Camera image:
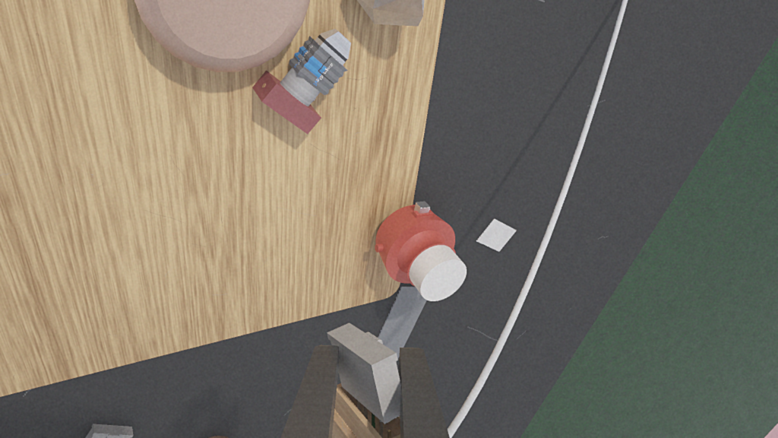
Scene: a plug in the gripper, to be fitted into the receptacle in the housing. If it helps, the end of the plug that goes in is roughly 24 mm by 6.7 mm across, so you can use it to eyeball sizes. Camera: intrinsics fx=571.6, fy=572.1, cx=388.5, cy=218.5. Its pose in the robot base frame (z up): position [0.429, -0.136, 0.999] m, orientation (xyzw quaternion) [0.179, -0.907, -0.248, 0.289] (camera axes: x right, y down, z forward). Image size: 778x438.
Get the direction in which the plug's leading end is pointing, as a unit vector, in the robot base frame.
[-0.48, 0.77, 0.41]

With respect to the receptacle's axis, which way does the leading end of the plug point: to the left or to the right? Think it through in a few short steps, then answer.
Leading end at [372, 399]
10 mm back along its center line: [365, 367]
If it were straight, that would be at [372, 368]
The difference has a component of 6.8 px to the left
At about 3.78 px/mm, that's 6.8 / 3.78 = 1.8 mm
Its rear end leans asin(1.8 / 10) = 10° that way, so its leading end points to the right
Answer: right

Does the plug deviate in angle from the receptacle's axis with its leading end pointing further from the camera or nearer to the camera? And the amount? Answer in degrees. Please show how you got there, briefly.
Leading end at [372, 399]
10 mm back along its center line: [365, 367]
If it were straight, that would be at [372, 368]
The difference has a component of 2.5 px further from the camera
At about 2.32 px/mm, that's 2.5 / 2.32 = 1.1 mm
Its rear end leans asin(1.1 / 10) = 6° that way, so its leading end points nearer to the camera
Answer: 6° nearer

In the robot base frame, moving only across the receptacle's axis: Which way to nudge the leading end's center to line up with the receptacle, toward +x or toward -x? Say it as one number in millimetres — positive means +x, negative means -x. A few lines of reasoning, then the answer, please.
Move to the right ≈ 0.0 mm, along [-0.79, -0.47, 0.40]
Move further from the camera ≈ -0.1 mm, along [-0.47, 0.04, -0.88]
x: 0.0 × -0.79 + -0.1 × -0.47 = 0.0 mm
Answer: 0.0

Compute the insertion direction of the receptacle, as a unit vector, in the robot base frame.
[-0.40, 0.88, 0.25]

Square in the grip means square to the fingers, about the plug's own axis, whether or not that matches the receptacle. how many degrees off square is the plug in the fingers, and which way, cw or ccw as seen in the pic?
31° ccw

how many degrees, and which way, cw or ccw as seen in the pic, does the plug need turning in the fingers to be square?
31° cw

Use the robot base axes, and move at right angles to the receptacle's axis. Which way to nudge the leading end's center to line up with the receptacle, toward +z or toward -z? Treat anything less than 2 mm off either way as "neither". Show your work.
Move to the right ≈ 0.0 mm, along [-0.79, -0.47, 0.40]
Move further from the camera ≈ -0.1 mm, along [-0.47, 0.04, -0.88]
z: 0.0 × 0.4 + -0.1 × -0.88 = 0.1 mm
Answer: neither

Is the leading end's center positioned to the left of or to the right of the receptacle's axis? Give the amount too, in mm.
0.0 mm

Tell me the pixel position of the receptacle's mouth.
[373, 407]

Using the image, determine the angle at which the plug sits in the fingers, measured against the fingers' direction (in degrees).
101

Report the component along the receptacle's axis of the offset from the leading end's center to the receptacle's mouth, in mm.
2.6

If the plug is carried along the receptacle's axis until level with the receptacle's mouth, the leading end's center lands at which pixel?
[372, 407]
